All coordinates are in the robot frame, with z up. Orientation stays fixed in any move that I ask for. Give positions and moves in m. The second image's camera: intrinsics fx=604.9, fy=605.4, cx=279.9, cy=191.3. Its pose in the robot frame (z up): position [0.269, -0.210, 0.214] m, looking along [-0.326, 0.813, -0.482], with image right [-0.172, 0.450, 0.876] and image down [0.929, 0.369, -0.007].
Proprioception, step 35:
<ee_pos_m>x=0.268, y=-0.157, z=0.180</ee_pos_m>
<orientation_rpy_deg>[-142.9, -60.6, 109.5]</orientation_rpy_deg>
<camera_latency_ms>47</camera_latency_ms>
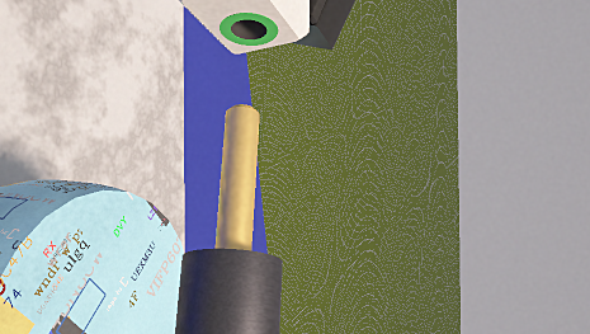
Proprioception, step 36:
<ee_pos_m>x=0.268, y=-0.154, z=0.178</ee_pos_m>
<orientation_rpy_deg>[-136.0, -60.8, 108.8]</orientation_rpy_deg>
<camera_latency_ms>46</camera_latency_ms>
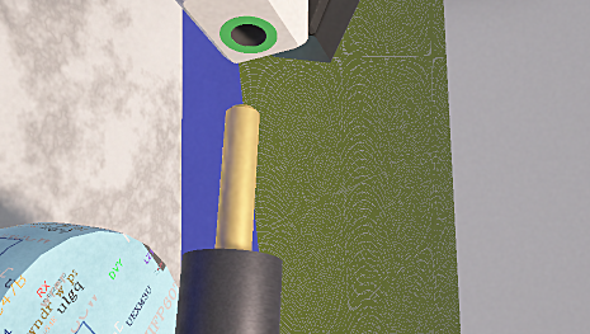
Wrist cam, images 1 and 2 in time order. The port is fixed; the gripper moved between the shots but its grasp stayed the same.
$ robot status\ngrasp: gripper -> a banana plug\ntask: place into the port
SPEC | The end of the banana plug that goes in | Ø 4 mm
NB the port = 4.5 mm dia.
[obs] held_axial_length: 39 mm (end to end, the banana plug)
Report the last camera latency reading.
46 ms

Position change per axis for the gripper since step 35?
x=0.000, y=0.003, z=-0.002
